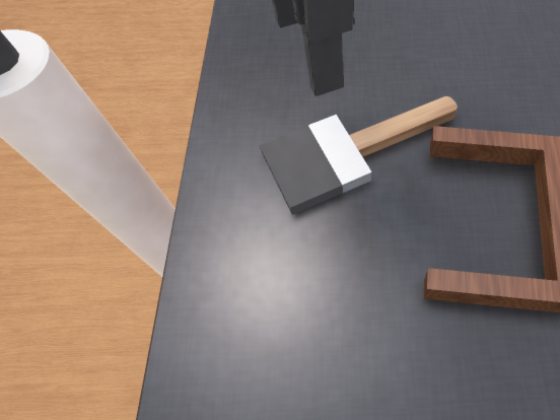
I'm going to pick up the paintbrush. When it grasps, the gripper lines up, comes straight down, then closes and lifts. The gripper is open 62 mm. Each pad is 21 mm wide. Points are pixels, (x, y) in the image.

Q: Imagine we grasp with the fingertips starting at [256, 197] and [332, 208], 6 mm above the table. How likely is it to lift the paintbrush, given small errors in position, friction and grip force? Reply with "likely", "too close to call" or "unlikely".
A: unlikely
